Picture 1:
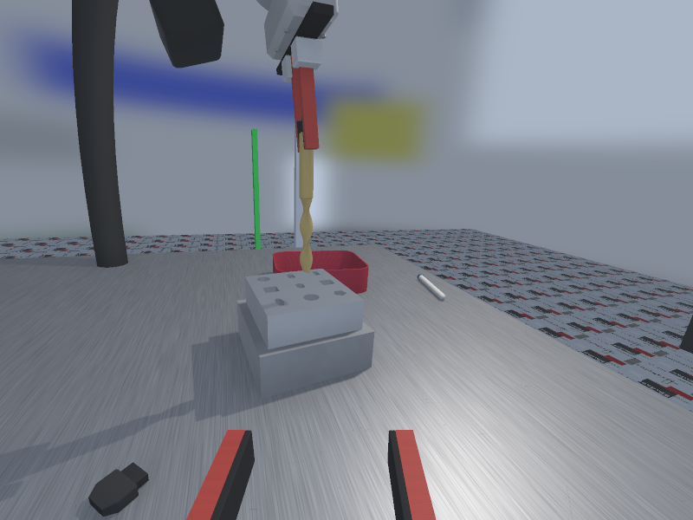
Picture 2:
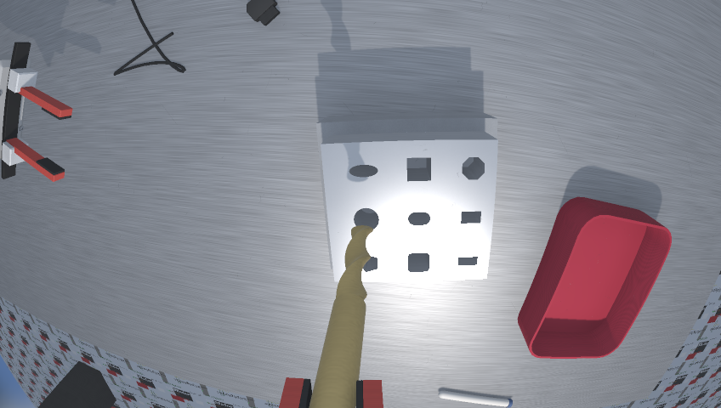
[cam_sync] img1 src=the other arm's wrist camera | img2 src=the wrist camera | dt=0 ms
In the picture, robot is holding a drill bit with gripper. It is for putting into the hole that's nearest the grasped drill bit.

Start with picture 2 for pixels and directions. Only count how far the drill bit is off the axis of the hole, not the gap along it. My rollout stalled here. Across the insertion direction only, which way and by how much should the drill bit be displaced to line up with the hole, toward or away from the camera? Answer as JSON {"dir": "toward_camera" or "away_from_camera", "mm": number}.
{"dir": "away_from_camera", "mm": 6}

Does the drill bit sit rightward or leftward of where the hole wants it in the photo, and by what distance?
Leftward, 1 mm
